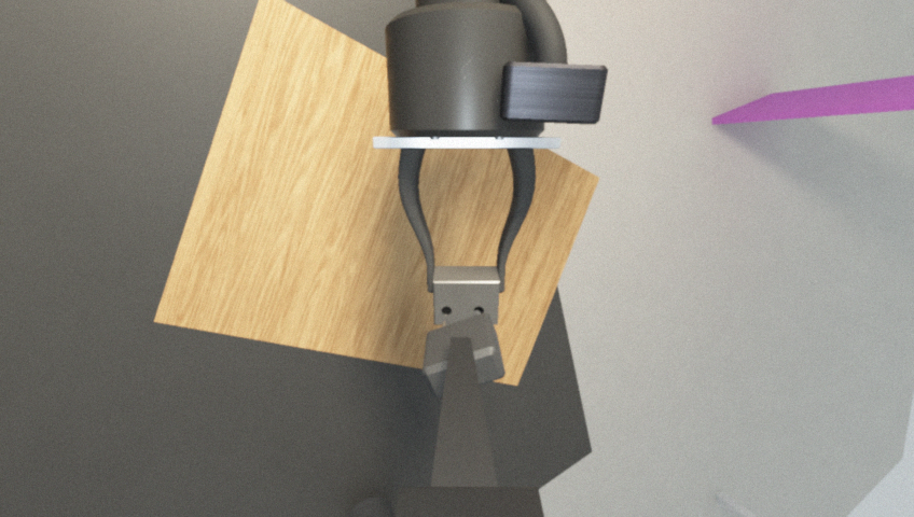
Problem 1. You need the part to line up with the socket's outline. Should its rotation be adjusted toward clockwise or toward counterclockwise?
It should be adjusted toward clockwise.
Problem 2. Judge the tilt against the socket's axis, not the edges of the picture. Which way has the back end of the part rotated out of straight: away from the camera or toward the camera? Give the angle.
Toward the camera, 4°
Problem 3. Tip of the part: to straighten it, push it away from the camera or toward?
Toward
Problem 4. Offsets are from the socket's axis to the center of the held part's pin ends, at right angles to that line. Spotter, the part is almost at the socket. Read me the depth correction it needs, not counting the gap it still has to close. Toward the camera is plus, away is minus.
+2.4 mm
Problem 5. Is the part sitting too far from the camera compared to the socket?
Yes
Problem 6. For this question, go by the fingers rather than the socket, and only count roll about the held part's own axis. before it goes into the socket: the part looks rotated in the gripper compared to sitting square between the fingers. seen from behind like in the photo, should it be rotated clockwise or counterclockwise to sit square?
clockwise
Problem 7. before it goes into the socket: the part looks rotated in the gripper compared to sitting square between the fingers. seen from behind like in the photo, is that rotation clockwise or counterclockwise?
counterclockwise
